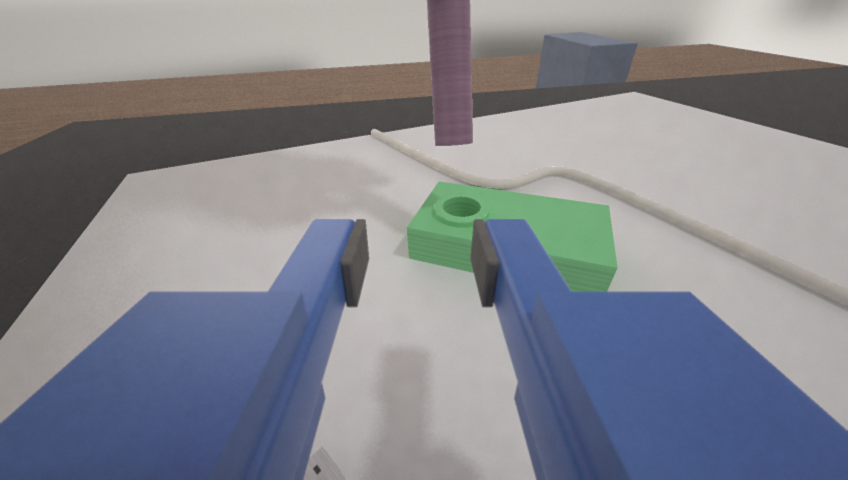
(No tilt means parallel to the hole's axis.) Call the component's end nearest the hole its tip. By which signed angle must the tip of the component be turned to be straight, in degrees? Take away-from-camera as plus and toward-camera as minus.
+18°
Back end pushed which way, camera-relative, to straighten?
Toward the camera.
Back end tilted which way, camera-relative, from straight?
Away from the camera.
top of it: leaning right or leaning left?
left
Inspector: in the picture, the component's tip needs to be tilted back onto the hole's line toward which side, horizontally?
Left
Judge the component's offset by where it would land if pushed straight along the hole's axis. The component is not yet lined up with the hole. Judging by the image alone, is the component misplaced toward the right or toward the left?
Toward the left
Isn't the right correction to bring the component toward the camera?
Yes
